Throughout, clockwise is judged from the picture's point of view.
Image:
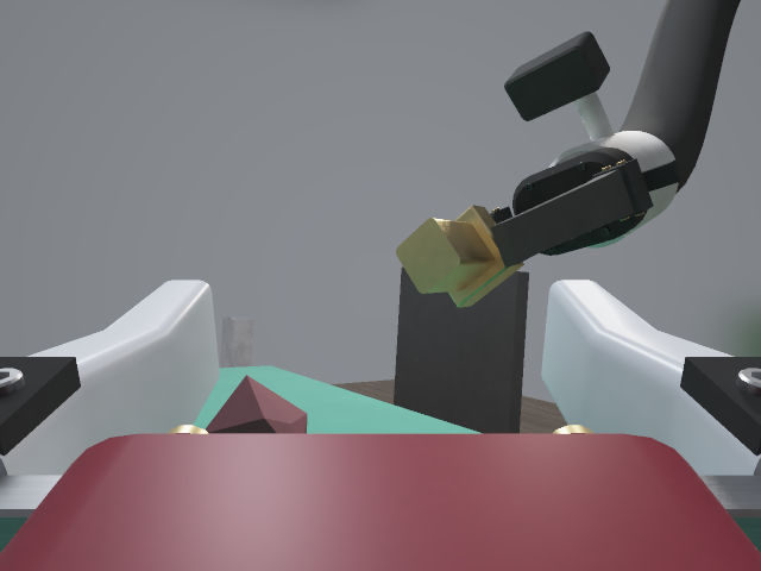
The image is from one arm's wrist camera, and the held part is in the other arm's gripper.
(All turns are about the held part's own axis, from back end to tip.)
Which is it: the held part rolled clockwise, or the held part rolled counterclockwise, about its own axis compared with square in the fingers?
counterclockwise
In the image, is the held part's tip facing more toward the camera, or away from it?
toward
